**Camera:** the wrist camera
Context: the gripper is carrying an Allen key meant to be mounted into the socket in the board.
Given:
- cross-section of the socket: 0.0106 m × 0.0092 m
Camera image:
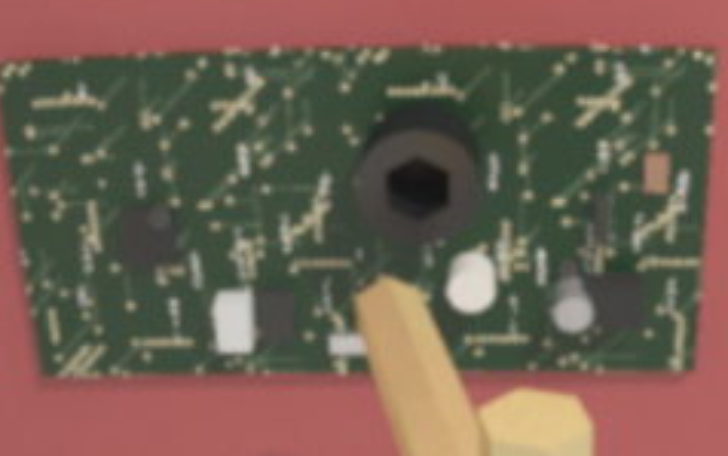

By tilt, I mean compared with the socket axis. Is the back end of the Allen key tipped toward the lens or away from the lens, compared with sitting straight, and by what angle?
Toward the lens, 3°
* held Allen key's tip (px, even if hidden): (387, 307)
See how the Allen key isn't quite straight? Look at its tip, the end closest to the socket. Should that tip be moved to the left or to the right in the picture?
Right
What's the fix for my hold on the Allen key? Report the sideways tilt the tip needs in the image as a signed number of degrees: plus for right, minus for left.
13°
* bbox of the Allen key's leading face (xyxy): [360, 280, 413, 333]
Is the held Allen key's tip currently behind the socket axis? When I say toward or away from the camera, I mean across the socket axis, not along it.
yes
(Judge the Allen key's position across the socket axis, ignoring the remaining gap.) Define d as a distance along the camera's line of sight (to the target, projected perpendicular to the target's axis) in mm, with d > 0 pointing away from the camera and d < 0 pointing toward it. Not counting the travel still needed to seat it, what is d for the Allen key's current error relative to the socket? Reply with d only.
11.3
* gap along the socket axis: 16.4 mm
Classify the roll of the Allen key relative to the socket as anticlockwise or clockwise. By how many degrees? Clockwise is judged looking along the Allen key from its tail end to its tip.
0 deg
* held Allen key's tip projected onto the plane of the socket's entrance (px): (394, 257)
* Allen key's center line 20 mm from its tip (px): (414, 375)
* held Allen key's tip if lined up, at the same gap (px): (412, 235)
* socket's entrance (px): (417, 189)
